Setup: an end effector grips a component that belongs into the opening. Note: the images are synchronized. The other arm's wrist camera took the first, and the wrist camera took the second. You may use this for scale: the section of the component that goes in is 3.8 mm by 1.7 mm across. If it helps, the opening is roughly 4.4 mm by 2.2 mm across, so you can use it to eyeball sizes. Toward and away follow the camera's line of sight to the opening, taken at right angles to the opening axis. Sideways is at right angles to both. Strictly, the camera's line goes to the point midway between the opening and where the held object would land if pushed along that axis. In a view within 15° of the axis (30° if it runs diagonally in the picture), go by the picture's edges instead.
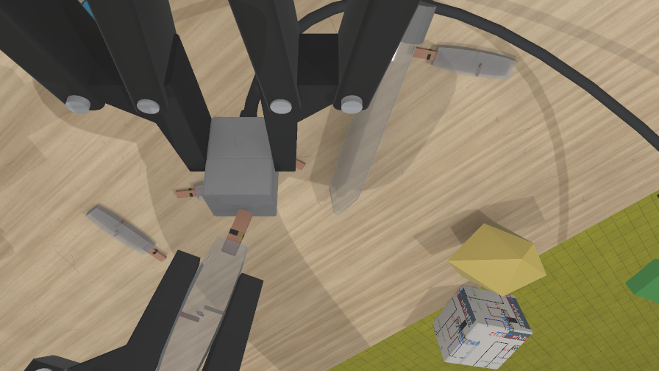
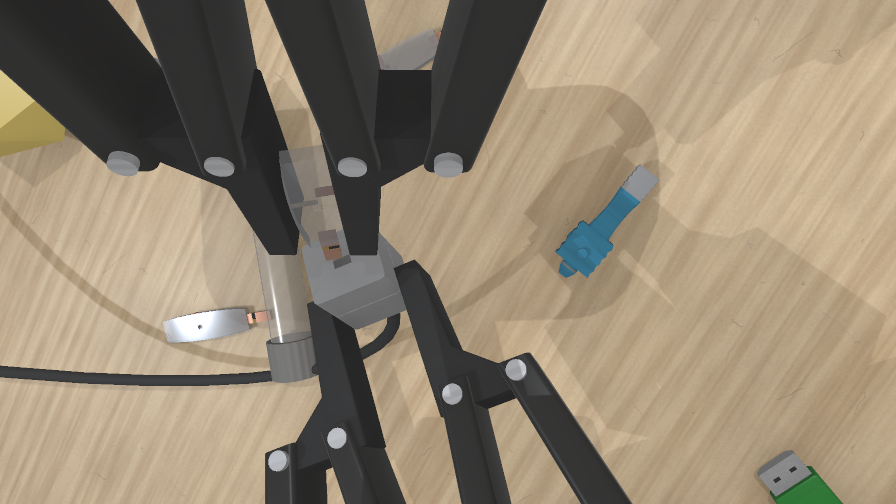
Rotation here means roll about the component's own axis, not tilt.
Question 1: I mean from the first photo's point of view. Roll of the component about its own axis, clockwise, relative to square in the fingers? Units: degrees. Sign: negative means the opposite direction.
-12
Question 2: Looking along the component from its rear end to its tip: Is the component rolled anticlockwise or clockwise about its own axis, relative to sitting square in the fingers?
anticlockwise
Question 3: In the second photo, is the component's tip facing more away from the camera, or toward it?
away
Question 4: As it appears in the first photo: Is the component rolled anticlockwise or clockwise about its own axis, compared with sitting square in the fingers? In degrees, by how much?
anticlockwise, 12 deg
